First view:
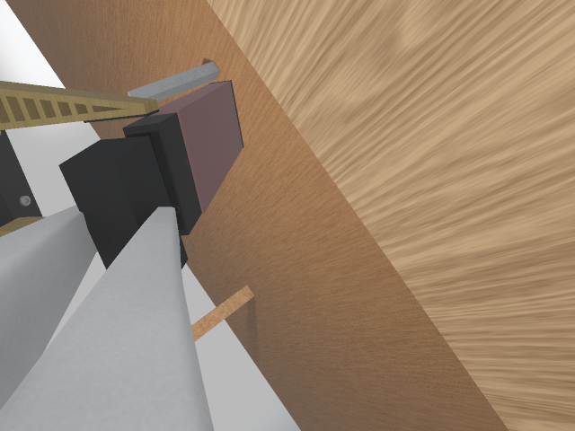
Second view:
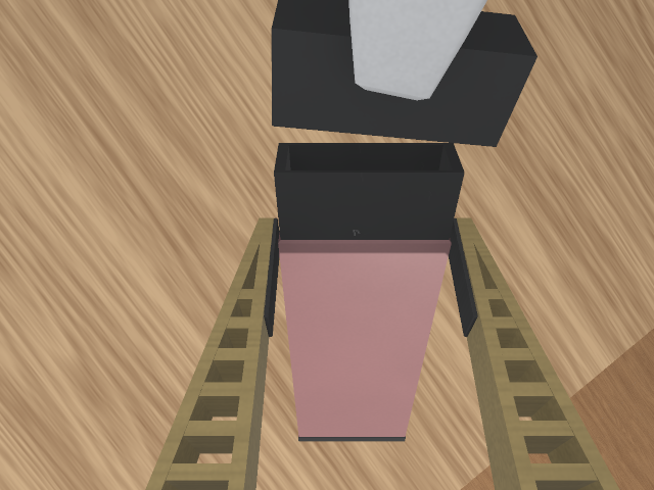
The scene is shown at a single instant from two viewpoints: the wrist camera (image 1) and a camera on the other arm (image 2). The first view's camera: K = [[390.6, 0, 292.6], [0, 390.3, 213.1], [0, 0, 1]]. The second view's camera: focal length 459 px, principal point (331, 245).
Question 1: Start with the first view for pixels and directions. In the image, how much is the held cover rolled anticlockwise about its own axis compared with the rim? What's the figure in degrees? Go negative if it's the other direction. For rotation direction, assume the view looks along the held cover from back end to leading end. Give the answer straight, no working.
-1
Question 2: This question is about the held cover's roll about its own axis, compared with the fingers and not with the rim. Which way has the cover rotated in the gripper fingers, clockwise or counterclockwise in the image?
Counterclockwise
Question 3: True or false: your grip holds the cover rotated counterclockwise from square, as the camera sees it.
True
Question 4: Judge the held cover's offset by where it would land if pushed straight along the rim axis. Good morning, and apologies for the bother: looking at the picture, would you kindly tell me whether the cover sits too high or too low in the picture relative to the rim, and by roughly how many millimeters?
Too low, by 2.6 mm
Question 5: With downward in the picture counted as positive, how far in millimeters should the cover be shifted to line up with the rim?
-2.6 mm
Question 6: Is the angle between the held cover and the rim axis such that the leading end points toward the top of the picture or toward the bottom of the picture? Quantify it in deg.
Up, 6 deg
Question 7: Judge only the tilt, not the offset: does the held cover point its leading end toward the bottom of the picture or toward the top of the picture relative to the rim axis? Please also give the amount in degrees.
Up, 6 deg
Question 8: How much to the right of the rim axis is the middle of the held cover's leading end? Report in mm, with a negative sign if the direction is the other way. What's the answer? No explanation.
+0.2
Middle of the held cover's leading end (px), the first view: (147, 203)
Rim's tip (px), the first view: (157, 184)
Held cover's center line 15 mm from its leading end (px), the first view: (122, 229)
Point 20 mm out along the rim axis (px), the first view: (132, 208)
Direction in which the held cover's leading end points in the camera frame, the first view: [0.15, -0.51, 0.85]
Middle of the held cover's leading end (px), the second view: (383, 114)
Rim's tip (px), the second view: (367, 157)
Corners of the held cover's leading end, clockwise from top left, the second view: (279, 83), (480, 103), (495, 148), (271, 127)
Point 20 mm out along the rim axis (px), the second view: (373, 63)
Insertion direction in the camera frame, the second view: [0.00, 0.74, 0.68]
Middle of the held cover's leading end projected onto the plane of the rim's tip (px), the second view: (379, 157)
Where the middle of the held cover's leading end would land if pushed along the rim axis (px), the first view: (159, 191)
